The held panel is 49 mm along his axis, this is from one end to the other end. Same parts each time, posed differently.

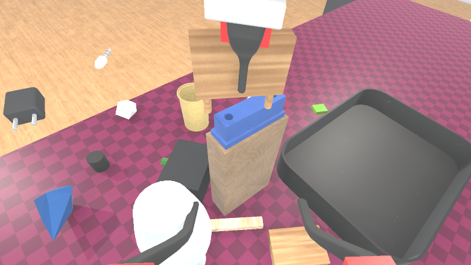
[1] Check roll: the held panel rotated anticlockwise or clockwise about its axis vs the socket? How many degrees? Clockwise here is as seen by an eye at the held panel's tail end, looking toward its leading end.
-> Clockwise, 28 degrees

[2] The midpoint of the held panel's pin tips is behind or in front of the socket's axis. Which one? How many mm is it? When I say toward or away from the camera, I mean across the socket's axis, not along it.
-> In front, 8.6 mm

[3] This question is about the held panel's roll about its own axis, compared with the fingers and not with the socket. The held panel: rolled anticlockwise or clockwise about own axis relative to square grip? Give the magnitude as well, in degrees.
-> Anticlockwise, 15 degrees

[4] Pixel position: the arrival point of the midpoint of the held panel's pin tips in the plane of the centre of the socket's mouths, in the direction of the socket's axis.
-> [238, 112]

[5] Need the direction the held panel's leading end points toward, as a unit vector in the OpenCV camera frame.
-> [-0.08, 0.62, 0.78]

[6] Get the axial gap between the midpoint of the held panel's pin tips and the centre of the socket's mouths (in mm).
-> 2.4 mm

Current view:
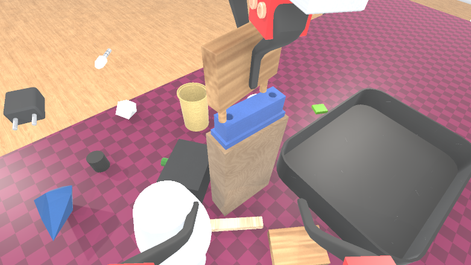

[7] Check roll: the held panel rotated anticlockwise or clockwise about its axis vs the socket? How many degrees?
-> Anticlockwise, 9 degrees

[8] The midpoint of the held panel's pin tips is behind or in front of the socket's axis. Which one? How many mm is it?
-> In front, 4.9 mm

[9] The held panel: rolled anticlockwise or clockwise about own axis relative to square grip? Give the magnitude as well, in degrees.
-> Anticlockwise, 28 degrees

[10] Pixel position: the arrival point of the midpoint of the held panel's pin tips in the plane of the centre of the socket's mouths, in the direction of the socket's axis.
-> [243, 108]

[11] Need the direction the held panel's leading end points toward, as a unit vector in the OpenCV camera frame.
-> [-0.06, 0.59, 0.81]

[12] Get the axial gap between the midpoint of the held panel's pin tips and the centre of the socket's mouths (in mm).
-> 3.2 mm

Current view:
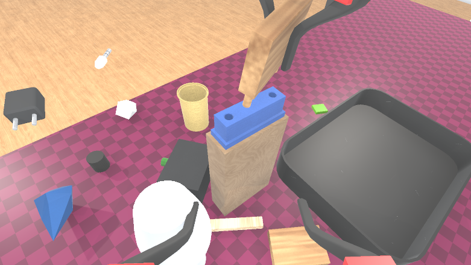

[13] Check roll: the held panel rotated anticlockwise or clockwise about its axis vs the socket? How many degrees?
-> Anticlockwise, 22 degrees

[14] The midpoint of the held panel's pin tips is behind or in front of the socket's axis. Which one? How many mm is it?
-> Behind, 3.5 mm

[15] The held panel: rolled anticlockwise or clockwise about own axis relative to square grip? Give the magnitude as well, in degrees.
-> Anticlockwise, 22 degrees

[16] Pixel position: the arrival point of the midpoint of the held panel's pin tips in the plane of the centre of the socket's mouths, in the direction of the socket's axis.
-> [258, 102]

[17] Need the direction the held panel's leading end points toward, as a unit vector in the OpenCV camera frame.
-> [-0.20, 0.49, 0.85]

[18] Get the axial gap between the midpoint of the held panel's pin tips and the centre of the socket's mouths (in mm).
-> 12.9 mm
